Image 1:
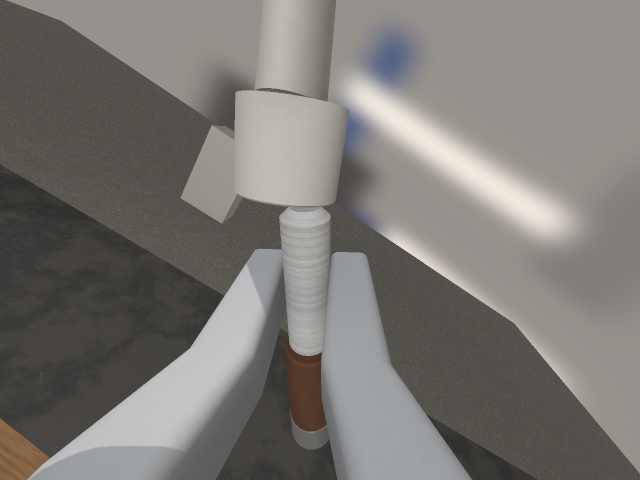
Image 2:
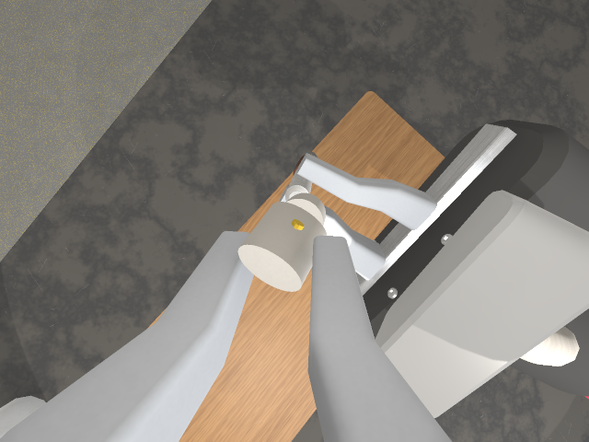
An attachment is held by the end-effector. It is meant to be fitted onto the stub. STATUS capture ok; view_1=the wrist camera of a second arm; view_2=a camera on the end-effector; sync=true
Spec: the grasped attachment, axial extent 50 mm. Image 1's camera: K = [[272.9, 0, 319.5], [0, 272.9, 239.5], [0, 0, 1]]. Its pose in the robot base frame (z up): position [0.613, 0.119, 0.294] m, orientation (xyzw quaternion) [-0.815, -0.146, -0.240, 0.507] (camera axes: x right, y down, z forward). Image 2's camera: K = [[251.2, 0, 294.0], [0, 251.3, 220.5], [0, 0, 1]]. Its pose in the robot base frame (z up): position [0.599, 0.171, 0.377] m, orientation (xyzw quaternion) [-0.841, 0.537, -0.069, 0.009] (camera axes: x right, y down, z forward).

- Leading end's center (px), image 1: (285, 195)
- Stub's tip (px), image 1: (304, 206)
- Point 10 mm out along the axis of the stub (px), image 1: (302, 151)
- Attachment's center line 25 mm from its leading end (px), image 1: (301, 12)
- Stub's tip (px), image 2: (296, 198)
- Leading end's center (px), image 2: (304, 213)
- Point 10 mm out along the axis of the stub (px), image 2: (293, 207)
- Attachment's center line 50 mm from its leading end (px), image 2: (269, 268)
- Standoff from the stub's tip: 4 mm
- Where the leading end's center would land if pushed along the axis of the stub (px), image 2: (305, 209)
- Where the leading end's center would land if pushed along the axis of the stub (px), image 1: (287, 217)
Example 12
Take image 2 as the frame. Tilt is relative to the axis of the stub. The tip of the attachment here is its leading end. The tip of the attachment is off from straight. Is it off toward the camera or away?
away
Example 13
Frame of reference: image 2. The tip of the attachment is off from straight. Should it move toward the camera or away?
toward
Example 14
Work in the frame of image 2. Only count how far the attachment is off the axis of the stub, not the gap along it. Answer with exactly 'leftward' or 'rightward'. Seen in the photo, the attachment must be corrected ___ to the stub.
leftward
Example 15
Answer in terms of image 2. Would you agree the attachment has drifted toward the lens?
No
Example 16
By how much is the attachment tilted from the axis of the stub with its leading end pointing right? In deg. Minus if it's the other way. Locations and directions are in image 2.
5.9
